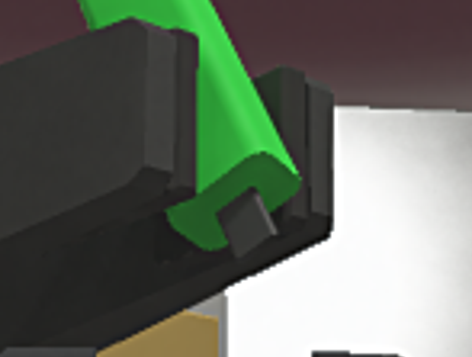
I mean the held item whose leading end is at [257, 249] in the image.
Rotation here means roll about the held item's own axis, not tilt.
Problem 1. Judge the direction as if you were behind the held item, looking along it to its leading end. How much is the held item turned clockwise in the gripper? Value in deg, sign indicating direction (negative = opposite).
-19

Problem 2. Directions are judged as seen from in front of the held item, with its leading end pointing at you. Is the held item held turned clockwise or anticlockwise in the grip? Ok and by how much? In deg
Clockwise, 19°
